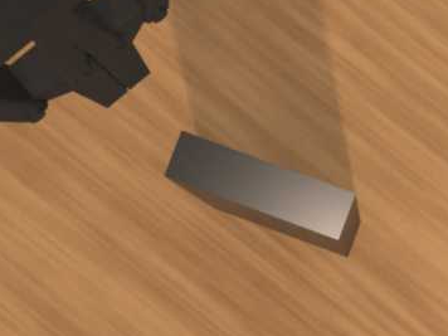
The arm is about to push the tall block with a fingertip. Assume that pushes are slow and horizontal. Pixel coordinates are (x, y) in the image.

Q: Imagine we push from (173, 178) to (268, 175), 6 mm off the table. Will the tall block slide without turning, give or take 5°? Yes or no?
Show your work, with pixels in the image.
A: In the image, it goes mostly right.
The center of mass is at (275, 202). Projected to the push's height, it's at (286, 213).
The push's line passes above the center of mass.
Pushing right, above the center of mass, turns it clockwise.
Answer: No
